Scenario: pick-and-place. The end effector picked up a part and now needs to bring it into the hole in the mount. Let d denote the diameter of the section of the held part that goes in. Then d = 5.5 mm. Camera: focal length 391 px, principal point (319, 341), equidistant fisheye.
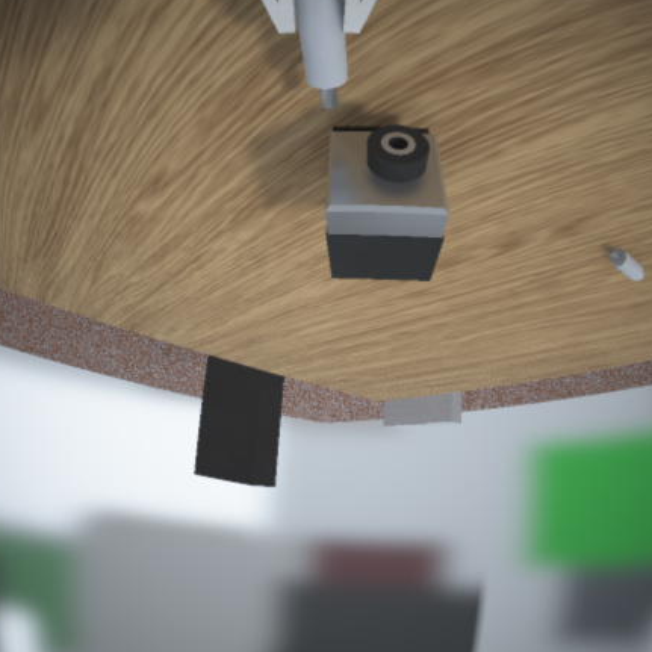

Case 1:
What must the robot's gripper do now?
Shift the part 21 mm to the right and 12 mm nearer to the camera. Then push it straight in.
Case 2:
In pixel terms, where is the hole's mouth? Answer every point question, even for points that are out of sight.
(398, 143)
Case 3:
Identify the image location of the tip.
(330, 105)
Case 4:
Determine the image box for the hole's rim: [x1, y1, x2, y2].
[388, 136, 408, 150]
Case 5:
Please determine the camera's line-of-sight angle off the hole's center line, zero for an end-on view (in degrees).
48.2
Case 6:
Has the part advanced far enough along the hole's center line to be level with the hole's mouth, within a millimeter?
no
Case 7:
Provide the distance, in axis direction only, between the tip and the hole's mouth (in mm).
6
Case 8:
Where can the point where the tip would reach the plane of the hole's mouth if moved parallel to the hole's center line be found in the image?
(331, 119)
